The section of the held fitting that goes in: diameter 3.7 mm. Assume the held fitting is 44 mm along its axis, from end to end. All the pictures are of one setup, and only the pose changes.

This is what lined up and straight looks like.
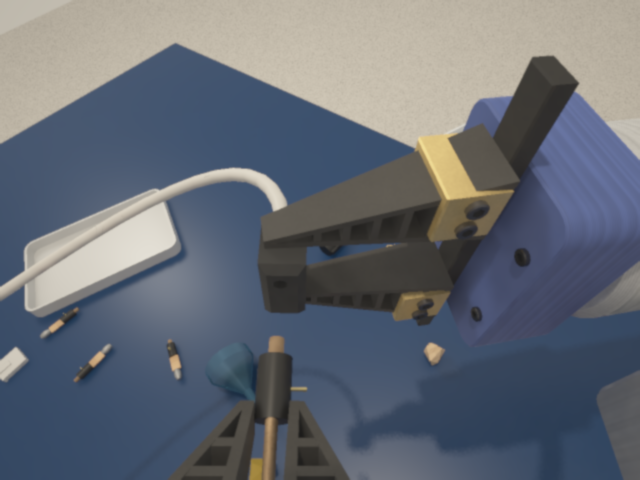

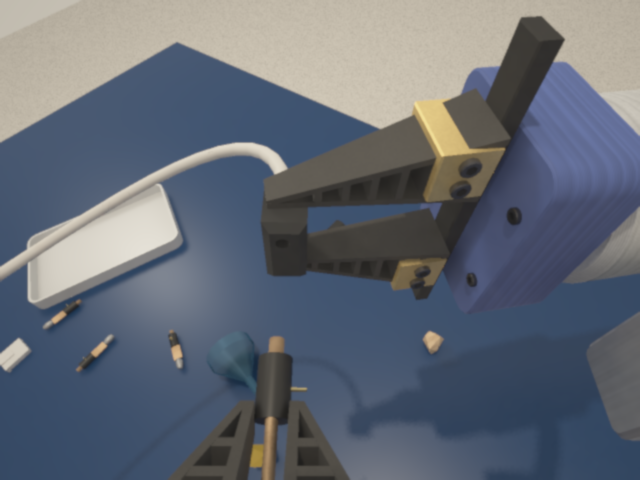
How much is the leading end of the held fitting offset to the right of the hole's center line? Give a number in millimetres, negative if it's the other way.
0

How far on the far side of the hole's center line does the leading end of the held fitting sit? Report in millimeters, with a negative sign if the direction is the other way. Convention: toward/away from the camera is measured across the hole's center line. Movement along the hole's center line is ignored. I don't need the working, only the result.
3

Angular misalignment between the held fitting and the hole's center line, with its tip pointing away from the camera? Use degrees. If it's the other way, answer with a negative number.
0.5

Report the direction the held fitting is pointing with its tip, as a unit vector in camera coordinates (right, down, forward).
[0.00, -0.80, 0.60]

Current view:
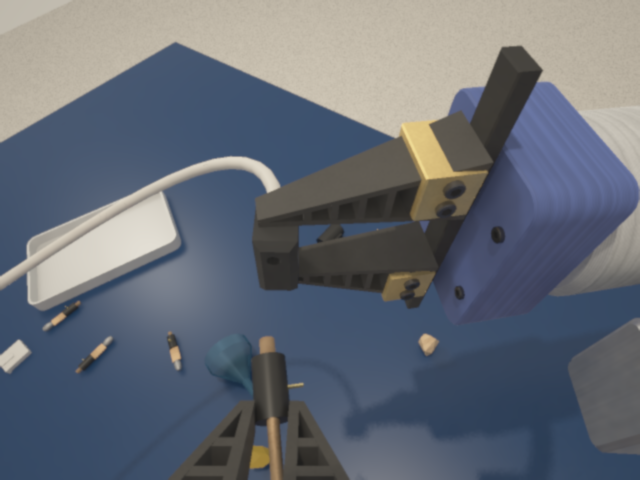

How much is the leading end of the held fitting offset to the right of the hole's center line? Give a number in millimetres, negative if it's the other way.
0

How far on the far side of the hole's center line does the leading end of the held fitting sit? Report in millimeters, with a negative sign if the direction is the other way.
-3

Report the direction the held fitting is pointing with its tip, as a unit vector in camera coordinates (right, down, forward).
[-0.15, -0.81, 0.57]

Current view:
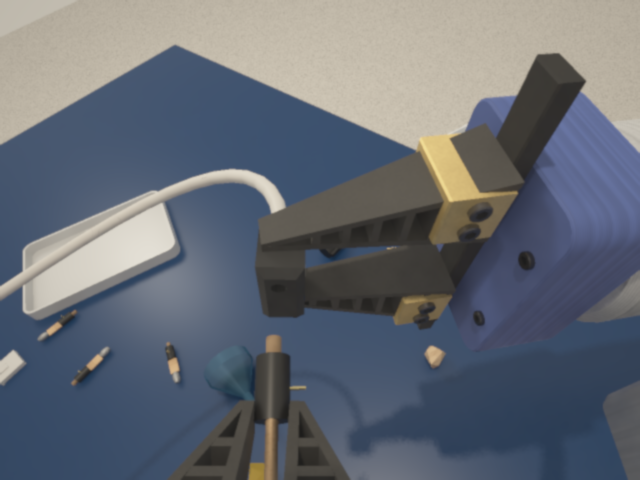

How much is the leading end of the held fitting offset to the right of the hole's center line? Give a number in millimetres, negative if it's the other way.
0

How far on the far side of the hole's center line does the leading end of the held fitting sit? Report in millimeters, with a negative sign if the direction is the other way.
1

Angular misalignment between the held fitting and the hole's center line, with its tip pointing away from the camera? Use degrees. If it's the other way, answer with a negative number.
-2.7

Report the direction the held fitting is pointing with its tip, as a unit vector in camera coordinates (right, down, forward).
[-0.04, -0.84, 0.54]

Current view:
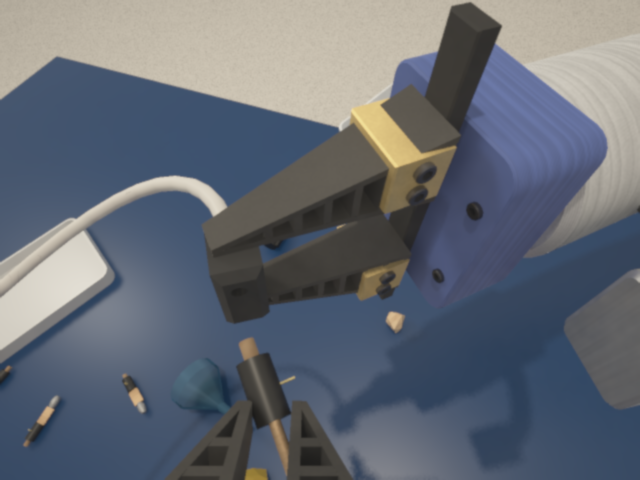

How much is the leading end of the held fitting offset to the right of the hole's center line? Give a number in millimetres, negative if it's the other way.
0

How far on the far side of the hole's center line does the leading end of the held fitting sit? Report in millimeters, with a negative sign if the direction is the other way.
3

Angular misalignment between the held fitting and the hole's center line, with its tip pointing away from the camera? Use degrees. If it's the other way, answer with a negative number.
-8.8

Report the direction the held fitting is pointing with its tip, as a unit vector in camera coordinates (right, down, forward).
[-0.40, -0.84, 0.37]
